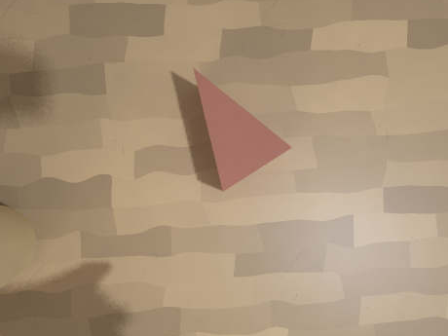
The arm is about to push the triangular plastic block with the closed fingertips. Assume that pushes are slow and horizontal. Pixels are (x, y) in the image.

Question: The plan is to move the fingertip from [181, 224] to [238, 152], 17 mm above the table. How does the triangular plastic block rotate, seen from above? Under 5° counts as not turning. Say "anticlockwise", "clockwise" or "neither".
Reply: anticlockwise
